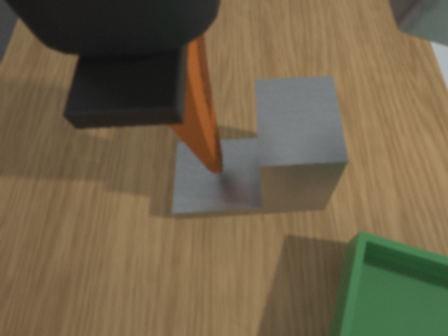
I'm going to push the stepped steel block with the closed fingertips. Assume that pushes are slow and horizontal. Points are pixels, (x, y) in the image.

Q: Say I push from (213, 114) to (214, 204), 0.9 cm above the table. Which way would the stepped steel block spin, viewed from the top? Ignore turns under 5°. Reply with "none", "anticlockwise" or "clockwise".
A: anticlockwise

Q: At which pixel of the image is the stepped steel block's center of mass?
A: (277, 158)

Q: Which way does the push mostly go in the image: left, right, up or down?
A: down
